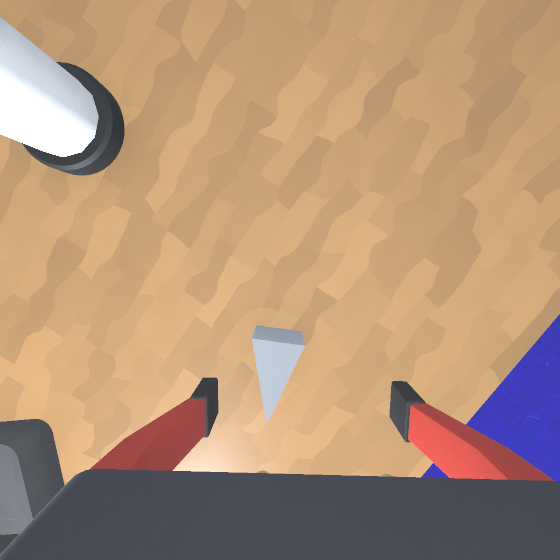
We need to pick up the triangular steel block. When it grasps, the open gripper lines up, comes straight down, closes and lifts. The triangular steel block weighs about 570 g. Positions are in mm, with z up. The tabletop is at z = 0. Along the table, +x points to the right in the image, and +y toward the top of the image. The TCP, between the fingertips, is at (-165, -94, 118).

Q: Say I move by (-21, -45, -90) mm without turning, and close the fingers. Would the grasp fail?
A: No.

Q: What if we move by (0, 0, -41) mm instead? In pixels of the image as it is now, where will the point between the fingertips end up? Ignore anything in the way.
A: (299, 365)

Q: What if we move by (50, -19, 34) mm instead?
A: (421, 482)
